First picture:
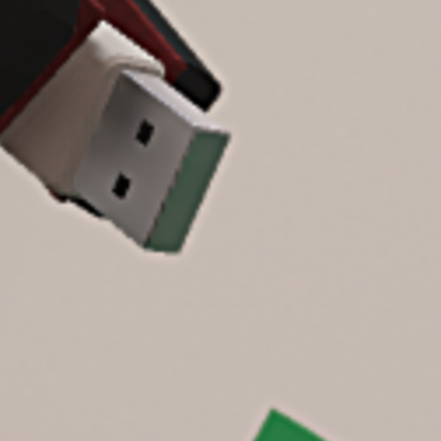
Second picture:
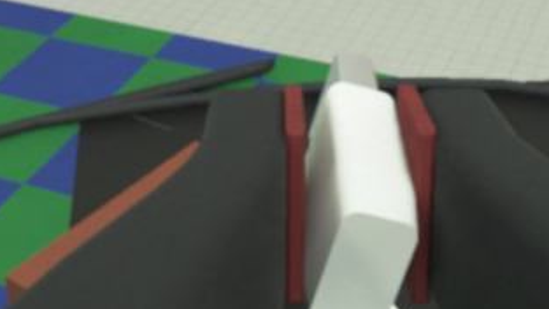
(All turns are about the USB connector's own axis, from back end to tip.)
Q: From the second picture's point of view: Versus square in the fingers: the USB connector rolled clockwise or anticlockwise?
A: clockwise
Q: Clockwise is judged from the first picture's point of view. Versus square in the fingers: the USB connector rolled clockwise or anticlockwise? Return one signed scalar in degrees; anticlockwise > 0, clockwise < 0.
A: 16
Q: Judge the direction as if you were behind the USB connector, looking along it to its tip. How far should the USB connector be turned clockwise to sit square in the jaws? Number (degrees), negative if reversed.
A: -16
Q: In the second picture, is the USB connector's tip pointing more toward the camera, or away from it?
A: away
